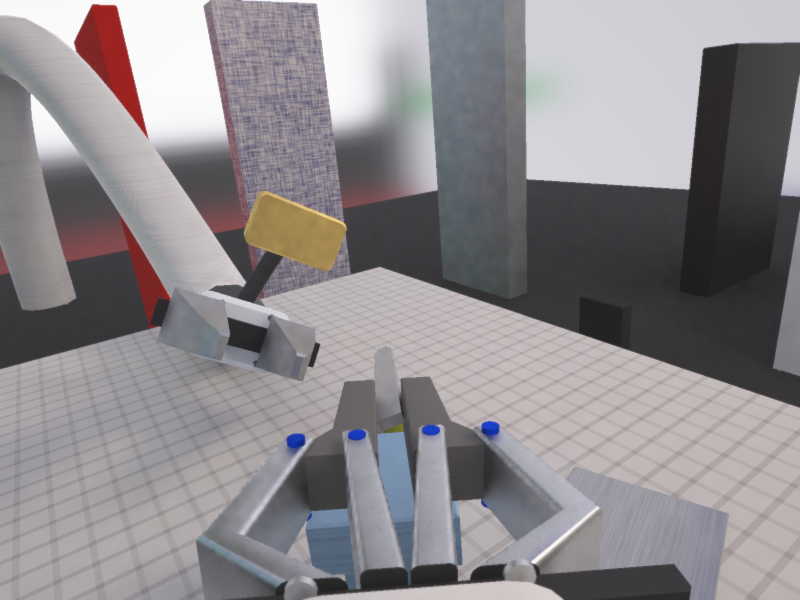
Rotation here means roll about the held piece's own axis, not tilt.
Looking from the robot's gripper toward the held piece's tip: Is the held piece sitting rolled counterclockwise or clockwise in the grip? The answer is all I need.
Counterclockwise

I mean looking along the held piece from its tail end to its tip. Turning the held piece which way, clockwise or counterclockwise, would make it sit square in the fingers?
Clockwise

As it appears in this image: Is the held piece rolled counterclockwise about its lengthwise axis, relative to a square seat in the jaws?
Yes

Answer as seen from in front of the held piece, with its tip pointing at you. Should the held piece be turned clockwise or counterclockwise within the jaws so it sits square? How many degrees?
Counterclockwise, 19°
